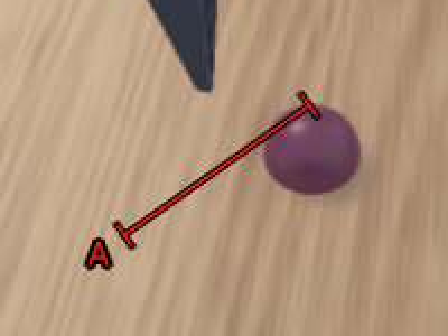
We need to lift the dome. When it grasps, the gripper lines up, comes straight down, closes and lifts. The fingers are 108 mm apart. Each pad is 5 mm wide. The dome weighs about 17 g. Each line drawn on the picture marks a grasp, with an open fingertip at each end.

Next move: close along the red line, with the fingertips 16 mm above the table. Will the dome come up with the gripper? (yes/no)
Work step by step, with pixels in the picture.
Open fingertips: [124, 235] and [309, 105]
Way in: a finger hits the dome at [313, 105].
Answer: no
